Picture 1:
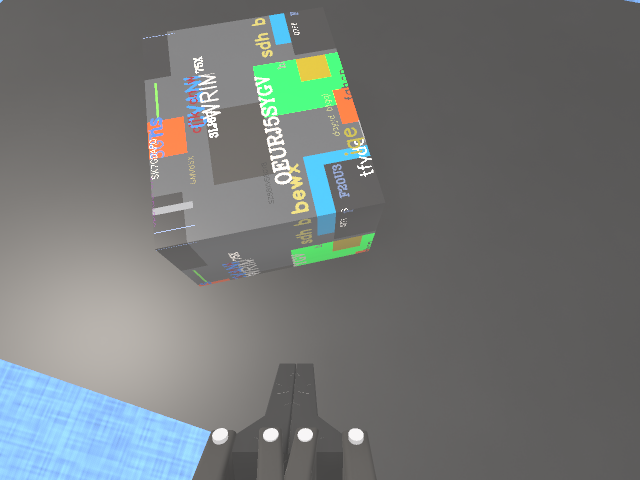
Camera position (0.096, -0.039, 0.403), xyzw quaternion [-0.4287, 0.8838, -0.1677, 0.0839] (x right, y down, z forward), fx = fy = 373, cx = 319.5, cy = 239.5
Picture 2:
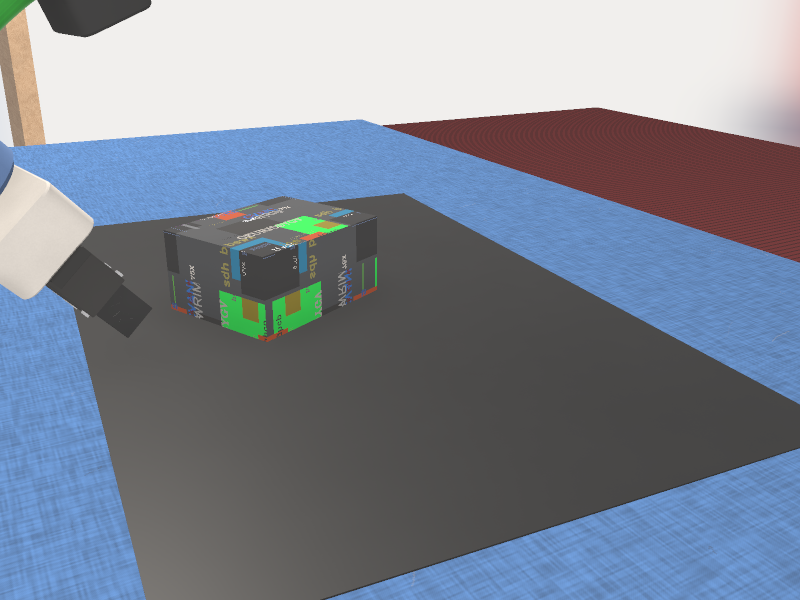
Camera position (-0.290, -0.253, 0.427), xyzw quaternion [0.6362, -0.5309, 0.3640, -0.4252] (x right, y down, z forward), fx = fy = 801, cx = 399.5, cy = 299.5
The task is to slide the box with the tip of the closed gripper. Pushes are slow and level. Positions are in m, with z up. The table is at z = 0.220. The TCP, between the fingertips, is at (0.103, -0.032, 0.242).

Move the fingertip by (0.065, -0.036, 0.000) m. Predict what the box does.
It slides along with almost no turn.

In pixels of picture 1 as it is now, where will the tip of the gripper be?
(275, 221)
